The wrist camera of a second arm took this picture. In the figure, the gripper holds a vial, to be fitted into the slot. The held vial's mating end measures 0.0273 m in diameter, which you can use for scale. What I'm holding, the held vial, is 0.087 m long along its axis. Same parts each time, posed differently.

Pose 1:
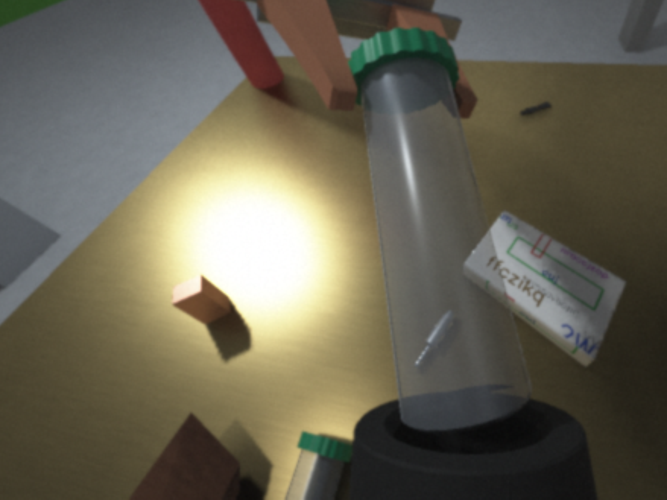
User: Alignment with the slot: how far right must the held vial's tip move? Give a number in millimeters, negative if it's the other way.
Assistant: 0
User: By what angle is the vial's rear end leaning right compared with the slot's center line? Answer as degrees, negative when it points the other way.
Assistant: -10
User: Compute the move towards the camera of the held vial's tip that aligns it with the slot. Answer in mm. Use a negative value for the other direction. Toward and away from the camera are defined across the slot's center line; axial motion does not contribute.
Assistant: 0
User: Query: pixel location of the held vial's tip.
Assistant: [467, 405]
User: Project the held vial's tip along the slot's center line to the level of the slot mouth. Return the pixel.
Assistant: [468, 419]

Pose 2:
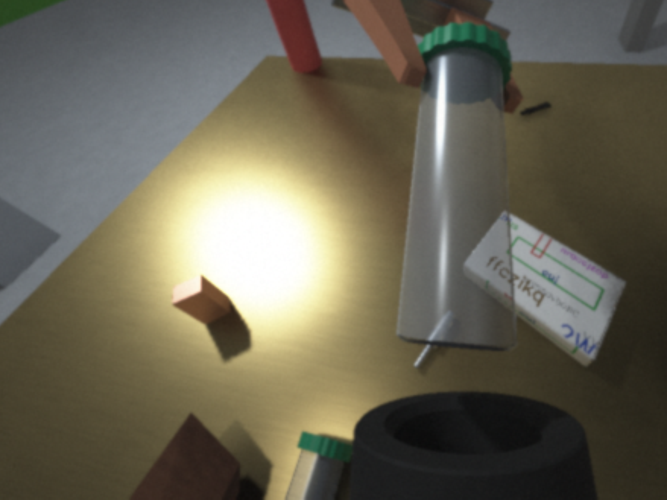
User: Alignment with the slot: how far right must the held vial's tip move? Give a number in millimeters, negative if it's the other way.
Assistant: +1
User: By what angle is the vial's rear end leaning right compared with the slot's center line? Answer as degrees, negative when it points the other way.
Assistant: +5
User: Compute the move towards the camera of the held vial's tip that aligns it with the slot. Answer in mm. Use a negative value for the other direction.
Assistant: +2
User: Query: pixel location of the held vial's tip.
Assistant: [455, 345]
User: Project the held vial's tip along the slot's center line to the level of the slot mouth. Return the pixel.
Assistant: [458, 415]

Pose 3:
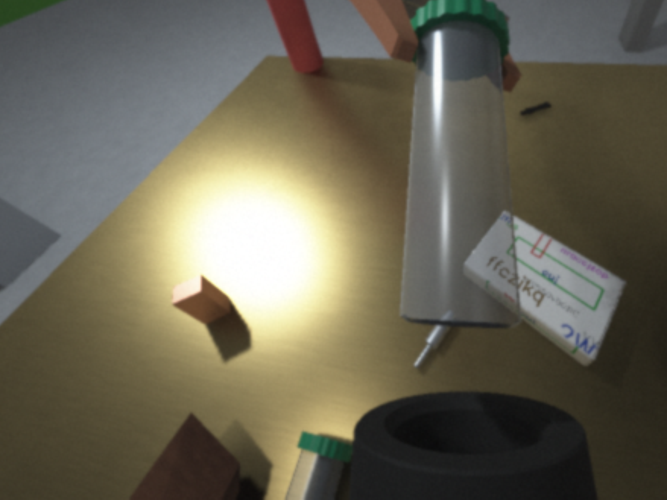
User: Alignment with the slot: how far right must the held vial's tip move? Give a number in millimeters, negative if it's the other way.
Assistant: 0
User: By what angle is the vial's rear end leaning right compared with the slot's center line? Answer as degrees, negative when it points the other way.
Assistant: +3
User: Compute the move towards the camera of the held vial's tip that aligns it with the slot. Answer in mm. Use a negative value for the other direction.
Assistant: 0
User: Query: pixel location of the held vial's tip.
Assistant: [459, 323]
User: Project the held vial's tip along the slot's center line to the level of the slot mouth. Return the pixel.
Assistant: [464, 419]

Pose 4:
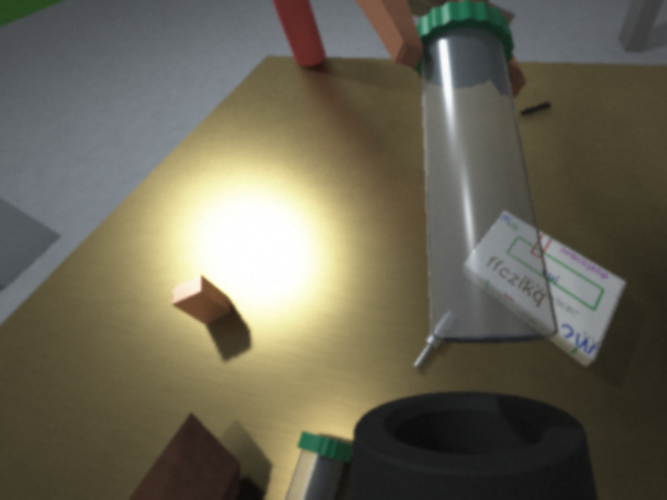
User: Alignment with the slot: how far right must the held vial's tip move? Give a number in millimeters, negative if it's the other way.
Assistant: -7
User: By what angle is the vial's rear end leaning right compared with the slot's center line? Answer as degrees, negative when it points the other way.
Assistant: -1
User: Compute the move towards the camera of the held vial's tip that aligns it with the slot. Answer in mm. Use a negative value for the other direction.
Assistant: -1
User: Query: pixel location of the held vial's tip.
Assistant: [493, 338]
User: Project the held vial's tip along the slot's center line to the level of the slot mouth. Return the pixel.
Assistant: [501, 421]

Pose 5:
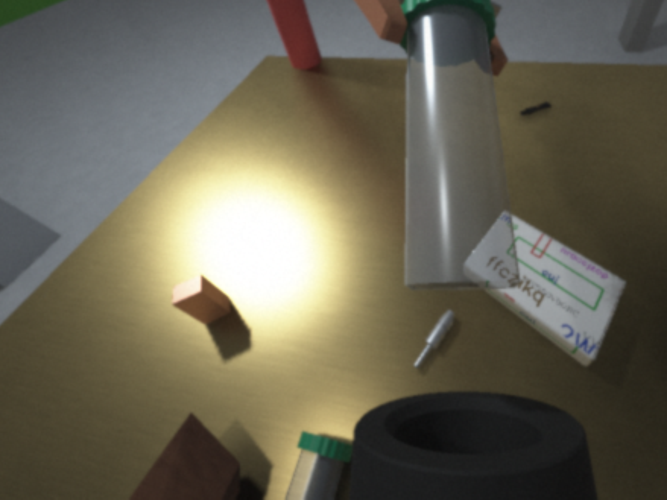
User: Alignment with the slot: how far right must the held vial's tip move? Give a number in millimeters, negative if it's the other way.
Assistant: -1
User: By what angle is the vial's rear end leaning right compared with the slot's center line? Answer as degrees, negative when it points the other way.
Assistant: 0
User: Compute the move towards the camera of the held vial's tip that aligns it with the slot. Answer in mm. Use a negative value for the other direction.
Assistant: +1
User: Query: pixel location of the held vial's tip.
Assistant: [462, 288]
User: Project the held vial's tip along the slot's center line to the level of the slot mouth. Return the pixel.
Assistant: [470, 418]

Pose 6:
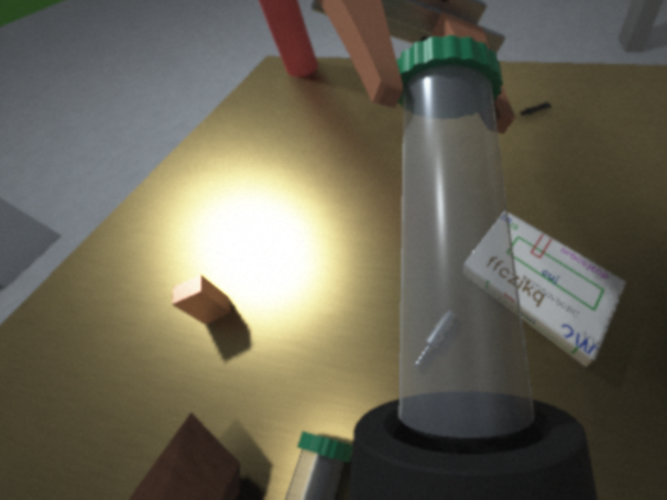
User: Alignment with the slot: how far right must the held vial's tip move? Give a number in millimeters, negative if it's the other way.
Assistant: 0
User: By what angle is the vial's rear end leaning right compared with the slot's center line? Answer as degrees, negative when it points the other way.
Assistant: 0
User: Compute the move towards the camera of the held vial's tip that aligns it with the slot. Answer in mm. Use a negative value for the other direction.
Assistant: 0
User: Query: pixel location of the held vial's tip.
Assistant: [465, 418]
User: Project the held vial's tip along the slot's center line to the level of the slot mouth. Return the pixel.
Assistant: [465, 419]

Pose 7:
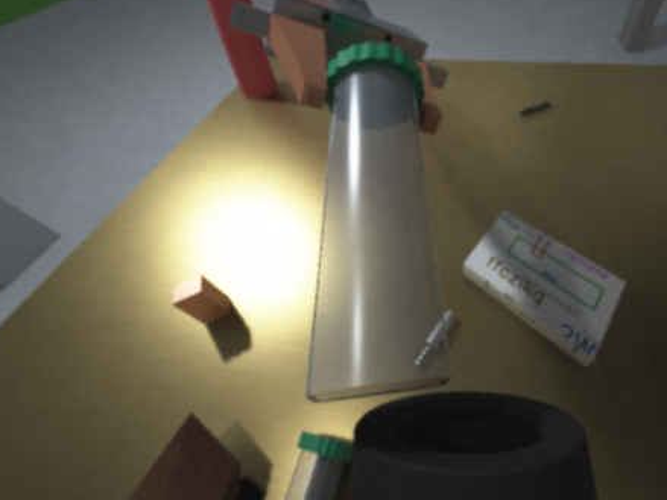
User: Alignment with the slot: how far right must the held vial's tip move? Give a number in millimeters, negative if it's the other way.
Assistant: +17
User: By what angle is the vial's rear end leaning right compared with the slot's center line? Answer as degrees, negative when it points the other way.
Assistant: -5
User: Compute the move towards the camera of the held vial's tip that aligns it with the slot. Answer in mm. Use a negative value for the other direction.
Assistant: -9
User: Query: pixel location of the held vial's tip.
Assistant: [381, 393]
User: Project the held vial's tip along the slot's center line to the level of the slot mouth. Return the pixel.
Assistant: [379, 437]

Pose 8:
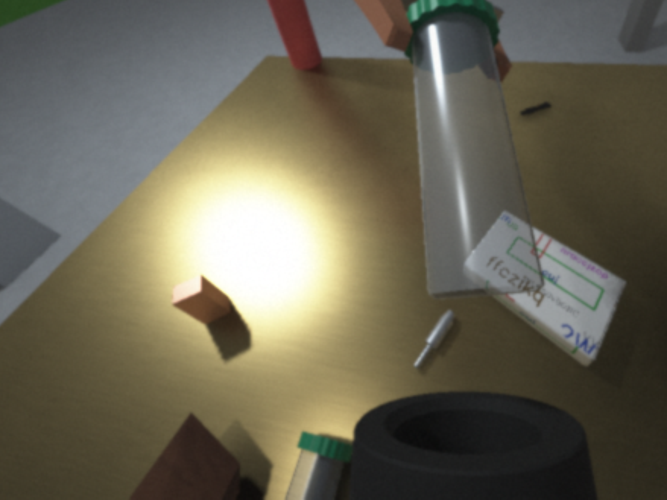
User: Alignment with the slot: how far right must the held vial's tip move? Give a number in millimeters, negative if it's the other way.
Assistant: -6
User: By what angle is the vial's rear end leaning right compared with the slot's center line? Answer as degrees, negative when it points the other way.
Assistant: -3
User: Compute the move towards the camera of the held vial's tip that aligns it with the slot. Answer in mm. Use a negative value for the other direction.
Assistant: +1
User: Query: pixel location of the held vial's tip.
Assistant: [486, 295]
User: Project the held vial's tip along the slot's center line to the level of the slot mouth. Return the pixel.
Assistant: [497, 417]
